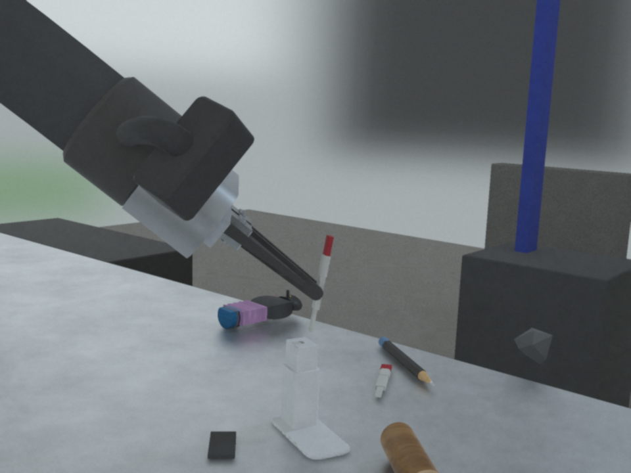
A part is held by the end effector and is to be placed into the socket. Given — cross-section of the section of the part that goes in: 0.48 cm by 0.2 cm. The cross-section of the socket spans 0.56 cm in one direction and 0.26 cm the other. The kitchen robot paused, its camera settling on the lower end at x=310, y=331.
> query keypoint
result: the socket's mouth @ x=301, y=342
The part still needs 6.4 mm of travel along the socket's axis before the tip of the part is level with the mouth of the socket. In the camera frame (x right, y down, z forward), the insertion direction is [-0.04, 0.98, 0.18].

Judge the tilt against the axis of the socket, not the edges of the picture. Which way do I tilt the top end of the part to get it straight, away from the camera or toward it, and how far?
Toward the camera, 4 degrees
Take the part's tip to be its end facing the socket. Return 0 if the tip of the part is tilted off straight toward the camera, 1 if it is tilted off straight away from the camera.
0
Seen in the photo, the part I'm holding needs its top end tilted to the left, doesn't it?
Yes
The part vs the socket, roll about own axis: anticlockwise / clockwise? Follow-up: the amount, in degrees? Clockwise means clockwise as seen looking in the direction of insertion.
Unclear from this view: probably between 39 degrees clockwise and 23 degrees anticlockwise. A closer look or another angle would help.
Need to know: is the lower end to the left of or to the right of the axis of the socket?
Right
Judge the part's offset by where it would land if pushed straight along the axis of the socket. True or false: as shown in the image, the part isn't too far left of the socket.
True
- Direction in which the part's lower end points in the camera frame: [-0.20, 0.98, 0.10]
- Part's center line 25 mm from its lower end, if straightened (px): x=312, y=293
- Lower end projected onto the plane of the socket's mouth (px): x=310, y=340
